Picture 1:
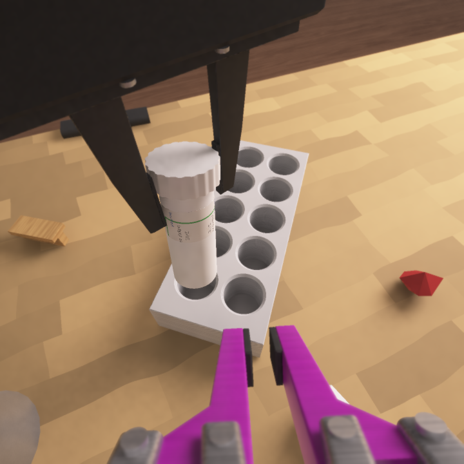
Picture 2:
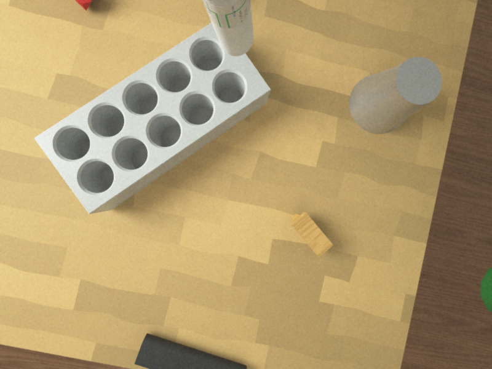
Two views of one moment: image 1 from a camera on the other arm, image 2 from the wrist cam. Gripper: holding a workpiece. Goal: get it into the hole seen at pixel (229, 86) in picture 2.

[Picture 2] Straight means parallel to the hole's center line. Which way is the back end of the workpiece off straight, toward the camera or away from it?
Toward the camera, by 9°.
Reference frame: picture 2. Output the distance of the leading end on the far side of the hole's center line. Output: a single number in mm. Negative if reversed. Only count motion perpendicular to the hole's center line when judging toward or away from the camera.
16.3
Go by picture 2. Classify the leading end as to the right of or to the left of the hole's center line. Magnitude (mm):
6.2 mm right
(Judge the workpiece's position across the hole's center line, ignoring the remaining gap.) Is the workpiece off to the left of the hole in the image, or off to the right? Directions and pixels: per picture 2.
It's off to the right.
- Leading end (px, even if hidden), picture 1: [195, 272]
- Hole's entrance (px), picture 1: [196, 280]
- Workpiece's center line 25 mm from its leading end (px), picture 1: [192, 243]
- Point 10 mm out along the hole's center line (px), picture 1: [195, 274]
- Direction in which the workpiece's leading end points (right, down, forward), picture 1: [-0.01, 0.74, 0.67]
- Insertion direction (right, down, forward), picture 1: [0.00, 0.59, 0.81]
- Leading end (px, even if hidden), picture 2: [236, 38]
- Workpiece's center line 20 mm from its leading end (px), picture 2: [232, 22]
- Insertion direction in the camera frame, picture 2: [-0.06, 0.02, 1.00]
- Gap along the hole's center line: 44.4 mm
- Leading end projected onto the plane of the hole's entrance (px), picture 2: [236, 69]
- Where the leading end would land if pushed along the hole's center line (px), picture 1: [201, 300]
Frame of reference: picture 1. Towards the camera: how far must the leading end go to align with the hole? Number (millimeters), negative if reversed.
-17.4
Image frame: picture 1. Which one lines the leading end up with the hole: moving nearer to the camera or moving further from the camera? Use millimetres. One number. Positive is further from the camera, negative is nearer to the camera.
17.4
